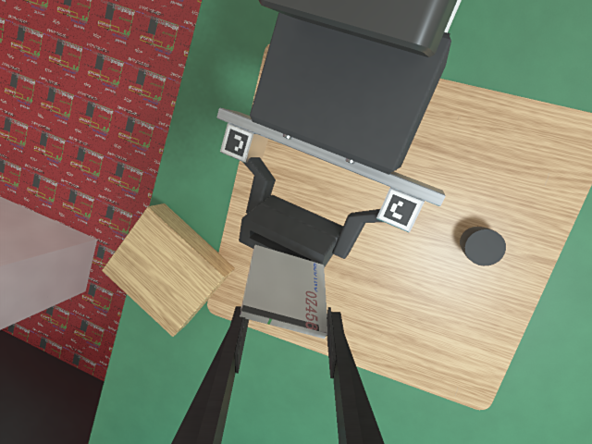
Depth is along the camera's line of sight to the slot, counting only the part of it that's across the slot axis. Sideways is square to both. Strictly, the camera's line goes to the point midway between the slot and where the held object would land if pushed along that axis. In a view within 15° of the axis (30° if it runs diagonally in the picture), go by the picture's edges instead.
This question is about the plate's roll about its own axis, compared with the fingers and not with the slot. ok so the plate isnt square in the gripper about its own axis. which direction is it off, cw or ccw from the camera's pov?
cw

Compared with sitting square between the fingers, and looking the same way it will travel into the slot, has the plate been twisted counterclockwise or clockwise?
clockwise

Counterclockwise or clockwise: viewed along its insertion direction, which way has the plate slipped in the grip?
It has slipped clockwise in the grip.

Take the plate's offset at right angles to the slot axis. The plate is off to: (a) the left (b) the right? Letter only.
b

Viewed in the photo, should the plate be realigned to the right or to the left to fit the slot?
Left

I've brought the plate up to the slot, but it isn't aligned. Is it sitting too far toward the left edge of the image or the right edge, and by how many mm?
The right edge, 7 mm

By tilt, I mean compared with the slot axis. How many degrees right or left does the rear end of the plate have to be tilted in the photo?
22° left.

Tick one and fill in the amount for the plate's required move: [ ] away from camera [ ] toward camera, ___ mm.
Away from camera, 8 mm

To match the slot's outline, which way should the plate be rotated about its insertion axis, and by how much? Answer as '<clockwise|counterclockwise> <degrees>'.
counterclockwise 8
